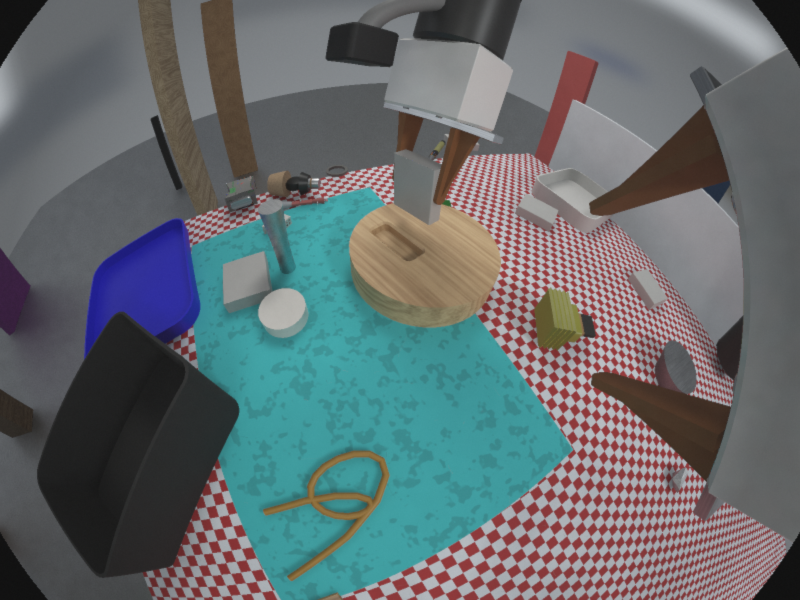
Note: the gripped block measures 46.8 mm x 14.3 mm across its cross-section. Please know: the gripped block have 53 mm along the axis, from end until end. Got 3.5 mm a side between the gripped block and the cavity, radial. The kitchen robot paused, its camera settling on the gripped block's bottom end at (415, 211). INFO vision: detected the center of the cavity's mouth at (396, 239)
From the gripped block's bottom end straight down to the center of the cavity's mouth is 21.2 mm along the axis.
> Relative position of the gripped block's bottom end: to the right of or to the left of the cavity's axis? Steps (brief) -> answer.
Leading end at (415, 211), cavity at (396, 239)
Gap along the axis ≈ 21.2 mm
Pushed straight in, it lands at (413, 228)
Its miss has a component of 15.7 px to the right
Scale that way ≈ 1.05 px/mm
Offset = 15.7 / 1.05 = 15.0 mm
Answer: right
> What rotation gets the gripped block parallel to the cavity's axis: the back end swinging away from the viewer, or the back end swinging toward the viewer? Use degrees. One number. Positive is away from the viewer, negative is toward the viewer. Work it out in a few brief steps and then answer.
Leading end at (415, 211)
50 mm back along its center line: (419, 162)
If it were straight, that would be at (422, 163)
The difference has a component of 1.1 px away from the viewer
At about 0.51 px/mm, that's 1.1 / 0.51 = 2.2 mm
Its back end leans asin(2.2 / 50) = 3° that way, so its leading end points toward the viewer
Answer: -3
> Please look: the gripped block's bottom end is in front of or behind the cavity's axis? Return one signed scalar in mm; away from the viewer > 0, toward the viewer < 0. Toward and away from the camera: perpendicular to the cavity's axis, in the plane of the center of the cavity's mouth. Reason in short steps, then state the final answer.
Leading end at (415, 211), cavity at (396, 239)
Gap along the axis ≈ 21.2 mm
Pushed straight in, it lands at (413, 228)
Its miss has a component of 12.8 px away from the viewer
Scale that way ≈ 0.67 px/mm
Offset = 12.8 / 0.67 = 19.1 mm
Answer: +19.1
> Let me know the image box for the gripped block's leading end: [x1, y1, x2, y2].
[393, 198, 439, 225]
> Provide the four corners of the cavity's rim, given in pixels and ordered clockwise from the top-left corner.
(369, 229), (386, 221), (425, 250), (408, 261)
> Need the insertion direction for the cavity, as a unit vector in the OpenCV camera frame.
[-0.07, 0.59, 0.80]
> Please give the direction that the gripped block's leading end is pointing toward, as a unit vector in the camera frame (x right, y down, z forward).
[-0.03, 0.63, 0.78]
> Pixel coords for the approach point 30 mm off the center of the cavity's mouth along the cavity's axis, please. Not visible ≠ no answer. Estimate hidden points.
(398, 213)
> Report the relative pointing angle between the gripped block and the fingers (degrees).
16
